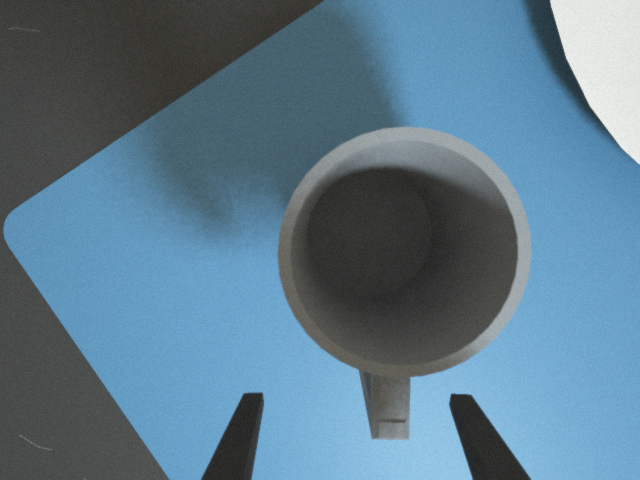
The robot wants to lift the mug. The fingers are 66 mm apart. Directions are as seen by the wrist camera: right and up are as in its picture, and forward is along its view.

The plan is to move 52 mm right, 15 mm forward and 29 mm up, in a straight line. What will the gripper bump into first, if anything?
The mug
